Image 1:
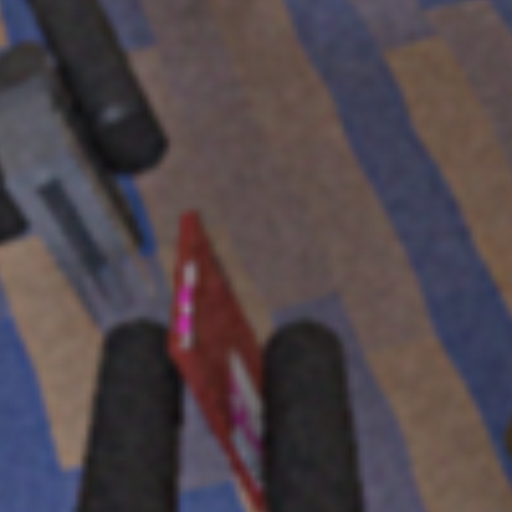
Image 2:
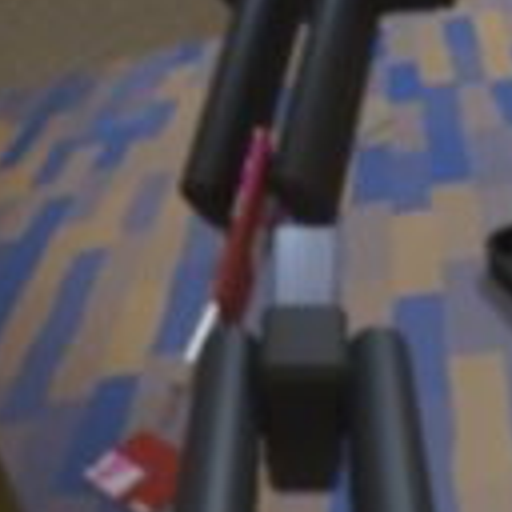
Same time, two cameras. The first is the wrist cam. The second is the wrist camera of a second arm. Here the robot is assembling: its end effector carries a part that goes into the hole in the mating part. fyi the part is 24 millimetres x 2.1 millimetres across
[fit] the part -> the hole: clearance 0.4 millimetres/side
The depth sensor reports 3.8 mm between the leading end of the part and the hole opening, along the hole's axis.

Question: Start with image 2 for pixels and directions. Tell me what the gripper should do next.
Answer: Swing the part's rear end 11° left and 18° away from the camera, pivoting on its leading end. Shift the part 12.3 mm right and 13.2 mm toward the camera. Then guide it straight in.
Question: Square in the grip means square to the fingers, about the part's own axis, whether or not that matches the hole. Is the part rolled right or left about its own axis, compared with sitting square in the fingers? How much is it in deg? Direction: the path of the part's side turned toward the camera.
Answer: 23° right
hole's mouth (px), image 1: (88, 251)
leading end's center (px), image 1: (224, 288)
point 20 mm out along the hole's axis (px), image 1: (126, 358)
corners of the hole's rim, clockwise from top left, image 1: (35, 188), (57, 176), (136, 308), (116, 318)
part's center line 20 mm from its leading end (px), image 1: (223, 374)
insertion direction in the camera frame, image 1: [-0.31, -0.67, 0.68]
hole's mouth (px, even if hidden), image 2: (303, 296)
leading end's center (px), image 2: (226, 327)
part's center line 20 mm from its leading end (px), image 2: (252, 222)
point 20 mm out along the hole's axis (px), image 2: (303, 205)
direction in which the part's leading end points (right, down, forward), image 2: [-0.21, 0.92, -0.33]
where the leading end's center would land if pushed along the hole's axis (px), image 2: (224, 345)
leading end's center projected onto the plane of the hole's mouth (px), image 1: (216, 270)
